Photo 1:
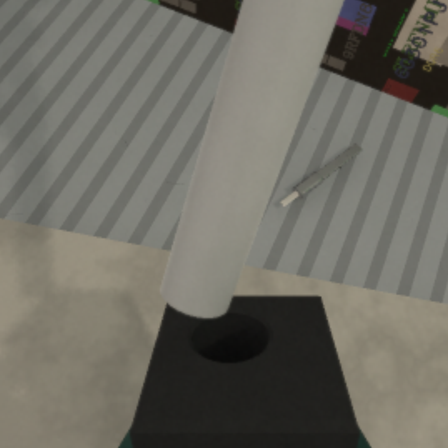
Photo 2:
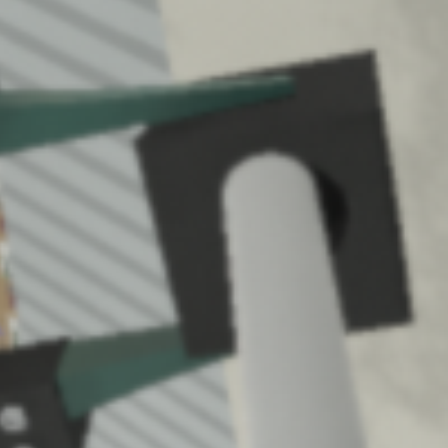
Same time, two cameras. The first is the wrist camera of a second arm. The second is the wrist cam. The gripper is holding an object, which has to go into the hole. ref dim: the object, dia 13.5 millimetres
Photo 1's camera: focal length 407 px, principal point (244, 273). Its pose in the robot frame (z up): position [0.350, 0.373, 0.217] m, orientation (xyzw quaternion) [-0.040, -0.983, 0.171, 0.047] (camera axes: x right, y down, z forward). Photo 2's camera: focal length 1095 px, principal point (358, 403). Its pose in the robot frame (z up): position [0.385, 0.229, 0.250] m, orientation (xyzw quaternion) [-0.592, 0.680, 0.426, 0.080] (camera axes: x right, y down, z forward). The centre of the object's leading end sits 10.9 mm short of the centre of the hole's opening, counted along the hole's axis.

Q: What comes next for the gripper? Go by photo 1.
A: Tilt the object's back end 19° to the left and 4° toward the viewer, pivoting on its tip. Shift the object 7 mm to the right and 2 mm away from the viewer. Then push it straight in.
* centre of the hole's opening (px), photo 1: (230, 333)
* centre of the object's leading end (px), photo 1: (194, 297)
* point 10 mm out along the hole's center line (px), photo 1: (229, 293)
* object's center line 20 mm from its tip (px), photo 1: (226, 200)
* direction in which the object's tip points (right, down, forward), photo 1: [-0.33, 0.85, 0.40]
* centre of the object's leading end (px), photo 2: (269, 195)
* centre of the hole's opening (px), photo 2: (298, 216)
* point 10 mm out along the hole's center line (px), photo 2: (294, 233)
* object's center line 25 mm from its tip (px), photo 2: (284, 295)
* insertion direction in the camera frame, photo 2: [0.00, -0.41, 0.91]
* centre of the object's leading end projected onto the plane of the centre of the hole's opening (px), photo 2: (274, 178)
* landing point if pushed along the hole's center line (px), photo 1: (198, 340)

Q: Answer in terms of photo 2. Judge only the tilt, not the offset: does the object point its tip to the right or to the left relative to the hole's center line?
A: left

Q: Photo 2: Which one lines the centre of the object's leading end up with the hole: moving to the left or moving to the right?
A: right

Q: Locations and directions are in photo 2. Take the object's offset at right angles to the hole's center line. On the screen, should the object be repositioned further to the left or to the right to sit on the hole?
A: It should be repositioned further to the right.
